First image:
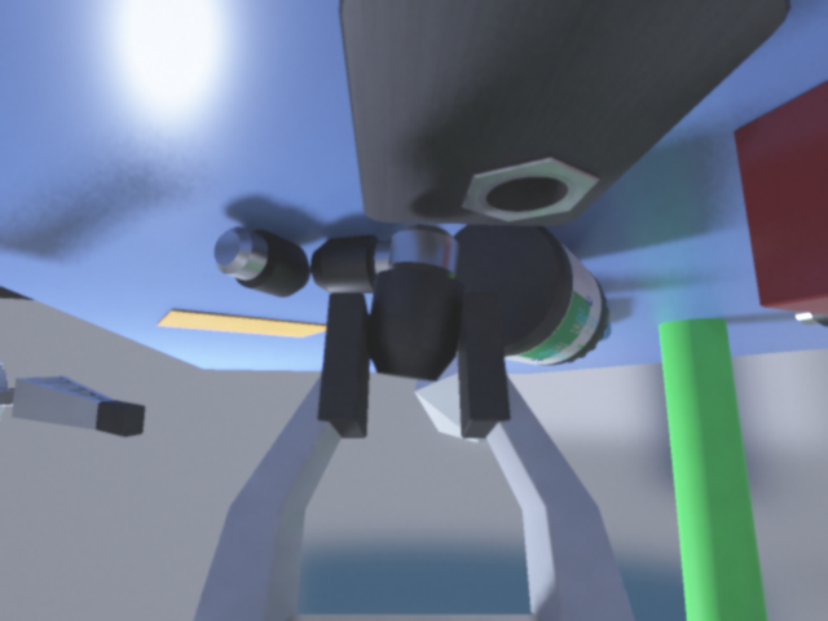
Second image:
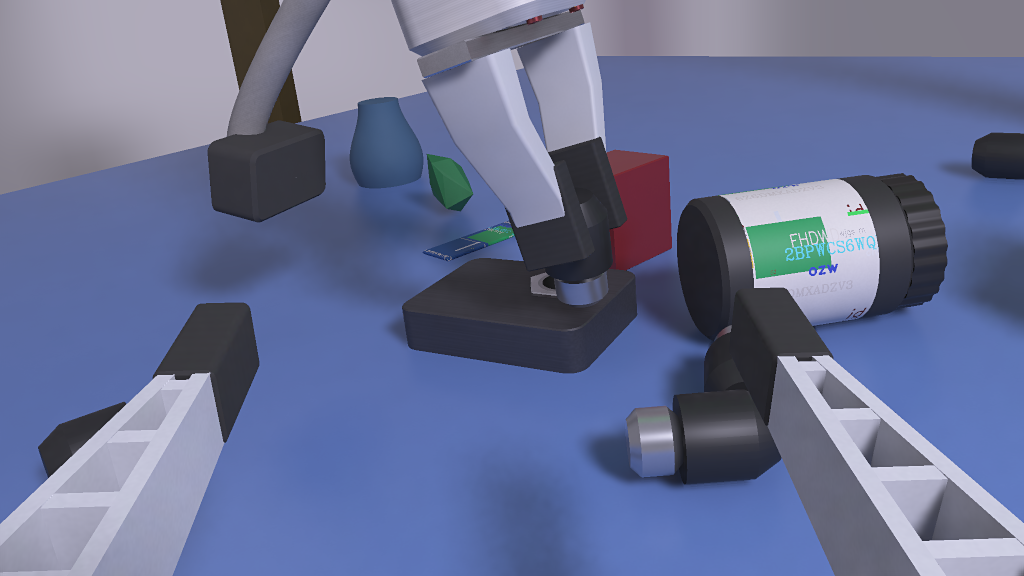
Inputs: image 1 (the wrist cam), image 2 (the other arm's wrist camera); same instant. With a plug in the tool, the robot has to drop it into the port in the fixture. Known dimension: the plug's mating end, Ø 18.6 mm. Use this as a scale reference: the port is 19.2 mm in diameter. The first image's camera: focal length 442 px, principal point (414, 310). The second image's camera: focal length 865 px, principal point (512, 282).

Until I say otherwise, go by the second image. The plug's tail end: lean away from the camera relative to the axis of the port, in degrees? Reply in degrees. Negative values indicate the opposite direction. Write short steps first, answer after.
Leading end at (583, 298)
10 mm back along its center line: (579, 273)
If it were straight, that would be at (581, 272)
The difference has a component of 1.3 px towards the camera
At about 1.0 px/mm, that's 1.3 / 1.0 = 1.3 mm
Its tail end leans asin(1.3 / 10) = 7° that way, so its leading end points away from the camera
So: -7

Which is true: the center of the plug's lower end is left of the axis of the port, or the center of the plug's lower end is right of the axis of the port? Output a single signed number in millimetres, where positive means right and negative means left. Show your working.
Leading end at (583, 298), port at (566, 280)
Gap along the axis ≈ 3.5 mm
Pushed straight in, it lands at (583, 307)
Its miss has a component of 14.8 px right
Scale that way ≈ 2.68 px/mm
Offset = 14.8 / 2.68 = 5.5 mm
So: 5.5

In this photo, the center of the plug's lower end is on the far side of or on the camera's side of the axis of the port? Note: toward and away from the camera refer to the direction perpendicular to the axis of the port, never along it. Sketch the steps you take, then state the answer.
The second image: leading end at (583, 298), port at (566, 280)
The first image: leading end at (427, 233), port at (526, 195)
Let g be the gap along the axis, d the offset away from the second image's camera, and s the offset to the right in the second image
s ≈ 5.5 mm
In the second image it looks -6.7 mm out along the axis: 0.93 g + 0.36 d = -6.7
In the first image it looks -26.7 mm across the axis (right is positive): 0.99 d + 0.14 s = -26.7
Solving: g = 3.5 mm, d = -27.7 mm
So: Camera's side

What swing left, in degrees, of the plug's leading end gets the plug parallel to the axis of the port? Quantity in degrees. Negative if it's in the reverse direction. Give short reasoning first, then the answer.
Leading end at (583, 298)
10 mm back along its center line: (579, 273)
If it were straight, that would be at (581, 272)
The difference has a component of 1.4 px left
At about 2.84 px/mm, that's 1.4 / 2.84 = 0.5 mm
Its tail end leans asin(0.5 / 10) = 3° that way, so its leading end points right
So: 3
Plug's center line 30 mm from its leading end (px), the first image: (411, 341)
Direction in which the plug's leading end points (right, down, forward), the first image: [0.14, -0.97, 0.18]
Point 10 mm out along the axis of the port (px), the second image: (564, 256)
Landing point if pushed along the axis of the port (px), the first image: (427, 221)

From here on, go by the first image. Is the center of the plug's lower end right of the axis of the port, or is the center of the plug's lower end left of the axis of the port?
Left

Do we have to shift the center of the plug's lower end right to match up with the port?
Yes
